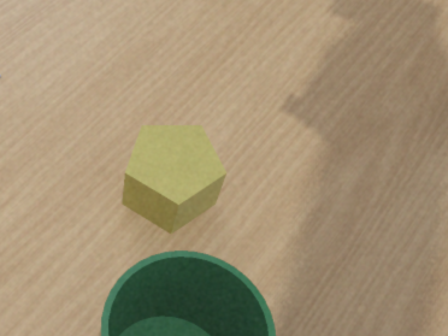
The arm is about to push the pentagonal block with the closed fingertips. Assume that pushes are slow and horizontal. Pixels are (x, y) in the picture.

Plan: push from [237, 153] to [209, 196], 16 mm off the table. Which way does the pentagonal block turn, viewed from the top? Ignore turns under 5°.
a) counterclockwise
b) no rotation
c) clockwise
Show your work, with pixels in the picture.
In the picture, it goes mostly down.
The center of mass is at [171, 175]. Projected to the push's height, it's at [170, 179].
The push's line passes right of the center of mass.
Pushing down, right of the center of mass, turns it clockwise.
Answer: c
